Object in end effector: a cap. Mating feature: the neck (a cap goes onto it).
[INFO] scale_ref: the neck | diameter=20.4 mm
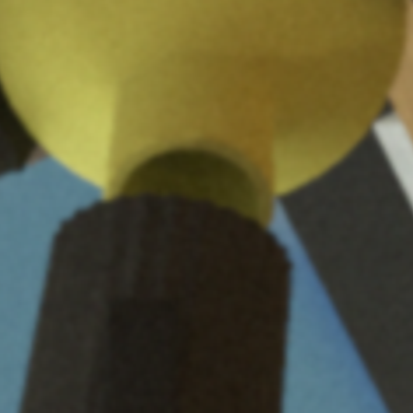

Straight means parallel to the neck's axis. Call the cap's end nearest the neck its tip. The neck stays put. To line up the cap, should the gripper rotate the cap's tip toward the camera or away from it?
Rotate the tip 17.0° away from the camera.
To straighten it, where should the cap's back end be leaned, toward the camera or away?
It should be leaned toward the camera.
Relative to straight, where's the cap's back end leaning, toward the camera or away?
It's leaning away from the camera.
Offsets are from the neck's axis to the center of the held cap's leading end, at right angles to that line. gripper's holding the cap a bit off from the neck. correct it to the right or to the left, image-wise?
to the right
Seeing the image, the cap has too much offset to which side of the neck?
The left
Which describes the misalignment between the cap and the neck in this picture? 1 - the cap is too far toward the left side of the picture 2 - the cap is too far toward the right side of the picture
1
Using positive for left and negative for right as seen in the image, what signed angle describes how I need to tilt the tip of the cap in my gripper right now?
3.8°
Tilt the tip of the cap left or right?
Left
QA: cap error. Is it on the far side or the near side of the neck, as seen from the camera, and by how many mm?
Near side, 1 mm
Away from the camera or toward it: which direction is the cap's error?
Toward the camera.
